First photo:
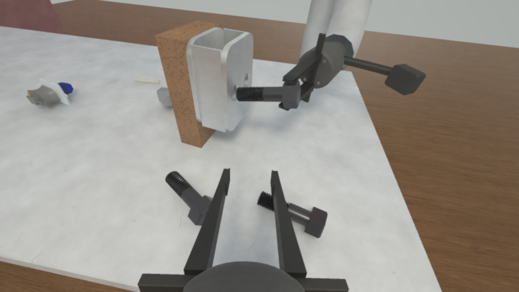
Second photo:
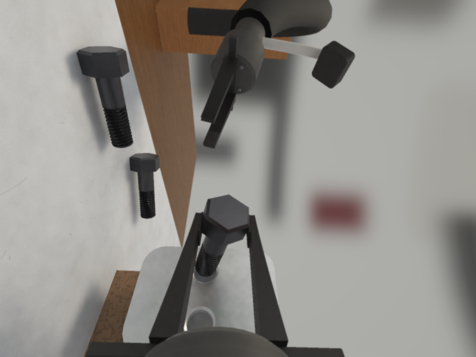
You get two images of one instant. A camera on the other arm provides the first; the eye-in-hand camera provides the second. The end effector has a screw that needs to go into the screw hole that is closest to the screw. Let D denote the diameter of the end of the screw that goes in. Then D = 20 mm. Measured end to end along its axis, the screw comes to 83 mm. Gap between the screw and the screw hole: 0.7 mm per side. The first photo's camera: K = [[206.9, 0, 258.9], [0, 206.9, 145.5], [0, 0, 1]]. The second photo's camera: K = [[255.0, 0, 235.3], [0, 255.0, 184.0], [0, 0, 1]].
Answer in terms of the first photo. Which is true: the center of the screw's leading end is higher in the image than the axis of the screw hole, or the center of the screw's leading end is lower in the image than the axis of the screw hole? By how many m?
0.0001 m higher

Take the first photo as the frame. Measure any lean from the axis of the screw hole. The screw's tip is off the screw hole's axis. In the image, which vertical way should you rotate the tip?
Up

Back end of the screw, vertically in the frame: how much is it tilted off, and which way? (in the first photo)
12°, up

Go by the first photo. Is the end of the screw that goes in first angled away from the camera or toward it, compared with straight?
away
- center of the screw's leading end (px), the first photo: (238, 94)
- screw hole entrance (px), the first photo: (235, 93)
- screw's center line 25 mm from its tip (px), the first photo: (255, 94)
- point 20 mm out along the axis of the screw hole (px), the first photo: (248, 96)
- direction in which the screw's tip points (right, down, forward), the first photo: [-0.94, -0.08, 0.33]
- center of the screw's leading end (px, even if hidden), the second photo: (205, 267)
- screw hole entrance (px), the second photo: (205, 270)
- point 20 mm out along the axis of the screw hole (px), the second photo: (204, 258)
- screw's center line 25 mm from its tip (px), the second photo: (211, 253)
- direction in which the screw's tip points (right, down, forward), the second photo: [-0.28, 0.69, 0.67]
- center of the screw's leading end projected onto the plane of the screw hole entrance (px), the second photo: (205, 270)
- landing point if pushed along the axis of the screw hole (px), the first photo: (235, 93)
